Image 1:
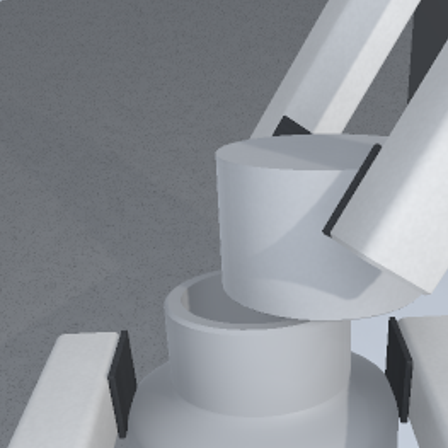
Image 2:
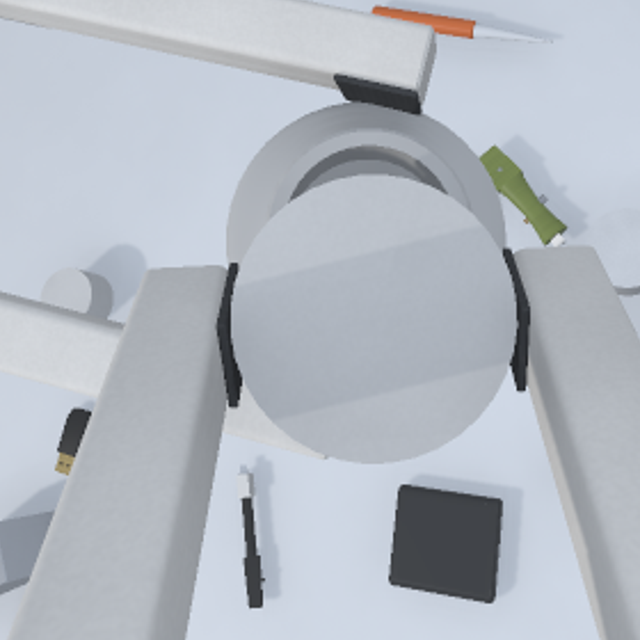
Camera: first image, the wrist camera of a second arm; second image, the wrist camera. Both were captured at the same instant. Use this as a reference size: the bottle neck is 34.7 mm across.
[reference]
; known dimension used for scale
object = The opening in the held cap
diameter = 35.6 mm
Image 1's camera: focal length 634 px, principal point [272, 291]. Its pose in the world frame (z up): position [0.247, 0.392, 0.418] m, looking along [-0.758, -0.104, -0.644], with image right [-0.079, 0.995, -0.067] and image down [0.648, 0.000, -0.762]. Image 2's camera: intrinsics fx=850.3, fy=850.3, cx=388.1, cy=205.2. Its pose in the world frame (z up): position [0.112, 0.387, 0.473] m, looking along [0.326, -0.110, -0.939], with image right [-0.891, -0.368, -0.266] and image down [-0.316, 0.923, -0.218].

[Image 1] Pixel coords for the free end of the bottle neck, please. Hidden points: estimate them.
[257, 293]
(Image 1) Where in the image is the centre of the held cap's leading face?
[322, 280]
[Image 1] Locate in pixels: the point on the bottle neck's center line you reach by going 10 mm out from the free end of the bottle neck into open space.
[255, 241]
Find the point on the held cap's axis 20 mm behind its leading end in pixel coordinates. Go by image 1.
[323, 176]
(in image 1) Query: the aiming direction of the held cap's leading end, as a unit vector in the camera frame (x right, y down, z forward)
[0.02, 0.93, 0.37]
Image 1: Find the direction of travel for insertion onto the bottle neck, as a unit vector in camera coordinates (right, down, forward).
[0.04, 0.94, 0.35]
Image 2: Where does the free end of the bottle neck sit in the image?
[370, 230]
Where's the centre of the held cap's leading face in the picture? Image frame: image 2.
[373, 310]
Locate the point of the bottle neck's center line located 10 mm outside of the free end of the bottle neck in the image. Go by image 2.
[372, 226]
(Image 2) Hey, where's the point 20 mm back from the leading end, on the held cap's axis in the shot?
[374, 315]
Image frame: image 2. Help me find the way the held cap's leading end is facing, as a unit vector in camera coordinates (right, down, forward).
[-0.02, 0.09, 1.00]
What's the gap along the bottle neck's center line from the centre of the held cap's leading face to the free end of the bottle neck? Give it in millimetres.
0.6 mm
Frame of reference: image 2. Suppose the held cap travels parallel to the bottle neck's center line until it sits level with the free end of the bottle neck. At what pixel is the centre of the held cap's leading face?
[373, 310]
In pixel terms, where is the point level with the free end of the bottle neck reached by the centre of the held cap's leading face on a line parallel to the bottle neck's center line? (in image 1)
[322, 283]
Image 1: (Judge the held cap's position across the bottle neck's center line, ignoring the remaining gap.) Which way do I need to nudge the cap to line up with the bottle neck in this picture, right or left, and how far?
Left, 12.3 mm
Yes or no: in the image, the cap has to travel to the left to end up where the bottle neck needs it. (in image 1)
Yes
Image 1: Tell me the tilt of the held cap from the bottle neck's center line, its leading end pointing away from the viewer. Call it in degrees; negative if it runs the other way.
+1
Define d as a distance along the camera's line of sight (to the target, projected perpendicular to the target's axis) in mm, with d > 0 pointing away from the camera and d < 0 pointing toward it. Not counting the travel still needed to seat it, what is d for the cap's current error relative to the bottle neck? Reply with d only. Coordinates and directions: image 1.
4.3
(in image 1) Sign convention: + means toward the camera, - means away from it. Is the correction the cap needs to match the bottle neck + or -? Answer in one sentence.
The correction is +.
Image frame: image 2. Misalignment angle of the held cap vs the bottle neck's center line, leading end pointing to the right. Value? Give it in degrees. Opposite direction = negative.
+1
